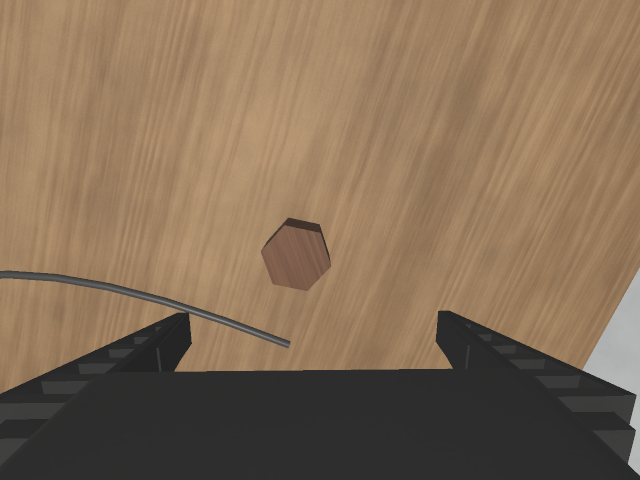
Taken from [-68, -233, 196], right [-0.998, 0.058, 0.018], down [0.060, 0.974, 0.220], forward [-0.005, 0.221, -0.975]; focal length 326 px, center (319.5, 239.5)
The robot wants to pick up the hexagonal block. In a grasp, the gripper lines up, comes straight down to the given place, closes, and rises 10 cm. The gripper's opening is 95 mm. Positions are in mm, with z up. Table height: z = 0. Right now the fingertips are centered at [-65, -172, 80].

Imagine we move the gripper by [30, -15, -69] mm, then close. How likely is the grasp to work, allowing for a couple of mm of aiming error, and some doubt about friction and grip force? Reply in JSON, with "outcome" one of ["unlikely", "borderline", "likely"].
{"outcome": "likely"}

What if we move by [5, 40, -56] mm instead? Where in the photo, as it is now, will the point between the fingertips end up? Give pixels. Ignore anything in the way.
[310, 343]

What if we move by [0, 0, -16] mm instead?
[314, 309]

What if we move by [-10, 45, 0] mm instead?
[344, 425]

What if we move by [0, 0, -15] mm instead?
[314, 310]

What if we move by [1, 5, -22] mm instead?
[312, 314]

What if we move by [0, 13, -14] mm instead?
[316, 338]
